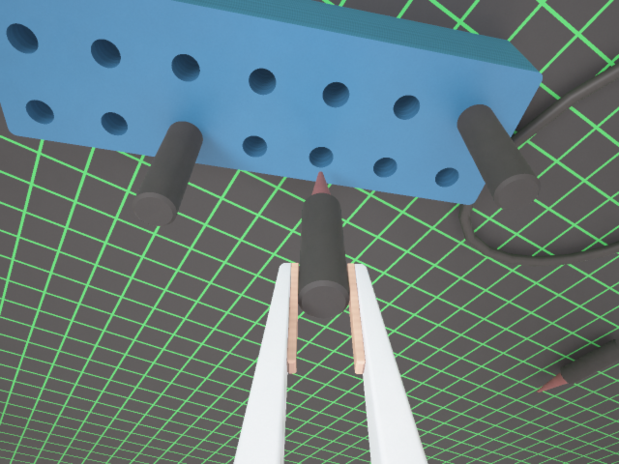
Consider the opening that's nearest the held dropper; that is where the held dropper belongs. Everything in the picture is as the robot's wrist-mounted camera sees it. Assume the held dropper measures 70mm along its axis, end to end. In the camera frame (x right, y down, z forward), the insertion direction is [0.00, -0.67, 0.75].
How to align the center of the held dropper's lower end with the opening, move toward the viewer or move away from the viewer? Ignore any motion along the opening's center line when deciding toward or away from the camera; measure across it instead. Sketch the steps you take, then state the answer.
Leading end at (320, 173), opening at (321, 157)
Gap along the axis ≈ 6.2 mm
Pushed straight in, it lands at (320, 164)
Its miss has a component of 7.1 px away from the viewer
Scale that way ≈ 2.19 px/mm
Offset = 7.1 / 2.19 = 3.2 mm
Answer: toward

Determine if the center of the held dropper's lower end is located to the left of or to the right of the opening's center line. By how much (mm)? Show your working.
Leading end at (320, 173), opening at (321, 157)
Gap along the axis ≈ 6.2 mm
Pushed straight in, it lands at (320, 164)
Its miss has a component of 1.0 px to the left
Scale that way ≈ 2.57 px/mm
Offset = 1.0 / 2.57 = 0.4 mm
Answer: left, 0.4 mm

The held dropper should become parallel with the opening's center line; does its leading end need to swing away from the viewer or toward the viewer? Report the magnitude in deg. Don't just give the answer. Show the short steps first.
If it were straight, the held dropper would be seen about 34° from end-on
It's seen about 27° from end-on
Its tail end leans 34 - 27 = 7° toward the viewer, so its leading end points away from the viewer
Answer: toward, 7 degrees

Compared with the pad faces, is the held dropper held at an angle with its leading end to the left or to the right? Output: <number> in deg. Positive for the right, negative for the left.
1

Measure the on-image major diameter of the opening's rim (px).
24 px

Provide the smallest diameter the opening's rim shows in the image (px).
21 px

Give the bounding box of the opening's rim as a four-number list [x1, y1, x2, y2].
[309, 146, 333, 167]

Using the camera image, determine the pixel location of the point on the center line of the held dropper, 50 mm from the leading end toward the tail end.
(322, 252)

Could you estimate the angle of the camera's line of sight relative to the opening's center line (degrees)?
32 degrees

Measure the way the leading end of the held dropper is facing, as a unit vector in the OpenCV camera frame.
[0.01, -0.57, 0.82]

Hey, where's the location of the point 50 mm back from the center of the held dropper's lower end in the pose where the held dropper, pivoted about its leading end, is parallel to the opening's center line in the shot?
(323, 269)
